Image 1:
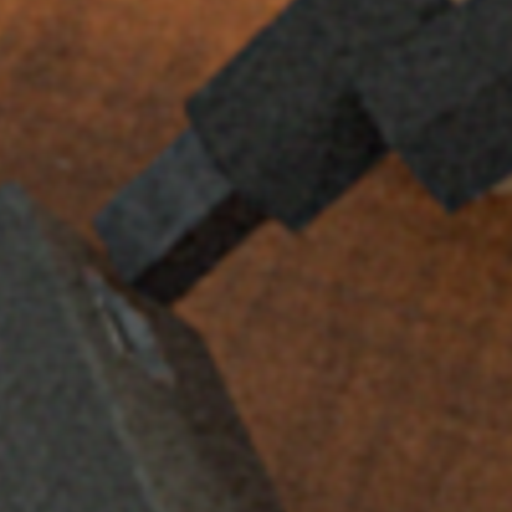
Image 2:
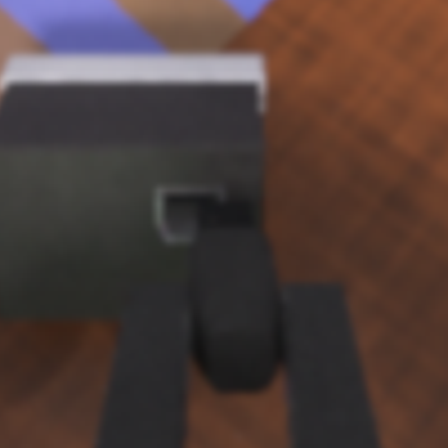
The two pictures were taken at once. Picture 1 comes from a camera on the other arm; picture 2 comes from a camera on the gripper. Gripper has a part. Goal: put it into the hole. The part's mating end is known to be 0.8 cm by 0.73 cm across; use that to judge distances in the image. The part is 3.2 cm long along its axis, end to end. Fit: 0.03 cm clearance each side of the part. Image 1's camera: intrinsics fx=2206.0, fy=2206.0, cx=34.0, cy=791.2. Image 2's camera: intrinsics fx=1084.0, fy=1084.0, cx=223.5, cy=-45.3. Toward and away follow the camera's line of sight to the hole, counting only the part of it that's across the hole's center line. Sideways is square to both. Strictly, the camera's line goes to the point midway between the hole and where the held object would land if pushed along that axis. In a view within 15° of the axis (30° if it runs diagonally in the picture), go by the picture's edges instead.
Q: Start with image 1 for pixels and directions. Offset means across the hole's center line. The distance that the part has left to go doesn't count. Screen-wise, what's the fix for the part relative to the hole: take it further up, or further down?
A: Take it further down on the screen.

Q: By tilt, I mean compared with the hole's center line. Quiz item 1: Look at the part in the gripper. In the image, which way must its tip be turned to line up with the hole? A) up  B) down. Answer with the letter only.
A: A

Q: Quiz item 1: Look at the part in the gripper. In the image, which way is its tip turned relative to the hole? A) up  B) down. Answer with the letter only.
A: B

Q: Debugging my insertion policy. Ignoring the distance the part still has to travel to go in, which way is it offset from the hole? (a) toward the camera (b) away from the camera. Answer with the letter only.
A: b

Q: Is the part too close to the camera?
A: No.

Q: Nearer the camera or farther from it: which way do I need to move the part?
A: Nearer the camera.
